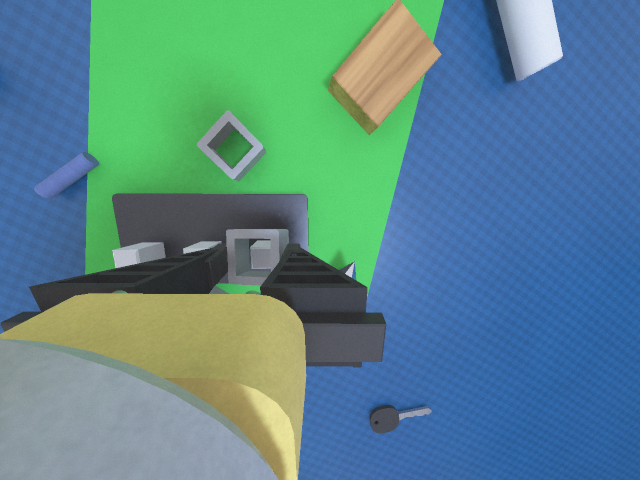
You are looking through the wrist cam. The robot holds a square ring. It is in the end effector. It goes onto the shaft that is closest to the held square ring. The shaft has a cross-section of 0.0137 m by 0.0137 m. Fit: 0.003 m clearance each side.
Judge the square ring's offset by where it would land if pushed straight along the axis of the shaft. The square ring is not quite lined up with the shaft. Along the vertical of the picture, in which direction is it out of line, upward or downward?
Upward
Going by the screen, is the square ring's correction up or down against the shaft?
The correction is down on the screen.
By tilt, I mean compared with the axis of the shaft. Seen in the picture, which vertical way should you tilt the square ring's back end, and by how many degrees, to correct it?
Down, 5°
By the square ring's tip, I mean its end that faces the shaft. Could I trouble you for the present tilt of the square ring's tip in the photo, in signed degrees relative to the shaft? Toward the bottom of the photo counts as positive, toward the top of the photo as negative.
+5°
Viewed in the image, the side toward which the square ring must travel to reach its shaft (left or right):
Left
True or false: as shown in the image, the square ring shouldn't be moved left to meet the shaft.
False
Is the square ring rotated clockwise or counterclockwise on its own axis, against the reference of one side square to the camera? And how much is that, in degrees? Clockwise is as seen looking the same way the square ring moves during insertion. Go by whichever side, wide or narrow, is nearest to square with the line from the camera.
17° clockwise
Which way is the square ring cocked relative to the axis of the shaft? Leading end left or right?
right
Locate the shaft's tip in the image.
(262, 258)
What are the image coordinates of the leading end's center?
(265, 254)
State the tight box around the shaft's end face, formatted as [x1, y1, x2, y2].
[251, 248, 272, 267]
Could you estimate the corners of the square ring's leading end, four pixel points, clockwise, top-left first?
(241, 228), (288, 229), (289, 279), (243, 277)
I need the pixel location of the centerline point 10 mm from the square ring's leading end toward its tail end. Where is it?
(257, 256)
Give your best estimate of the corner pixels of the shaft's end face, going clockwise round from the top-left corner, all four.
(251, 249), (271, 248), (272, 267), (252, 267)
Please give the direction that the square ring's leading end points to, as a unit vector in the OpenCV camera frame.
[0.19, -0.11, 0.97]
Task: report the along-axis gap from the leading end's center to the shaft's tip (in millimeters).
6.5
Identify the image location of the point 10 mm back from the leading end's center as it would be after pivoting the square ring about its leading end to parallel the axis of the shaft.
(262, 258)
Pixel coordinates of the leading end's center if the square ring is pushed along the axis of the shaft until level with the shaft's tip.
(266, 251)
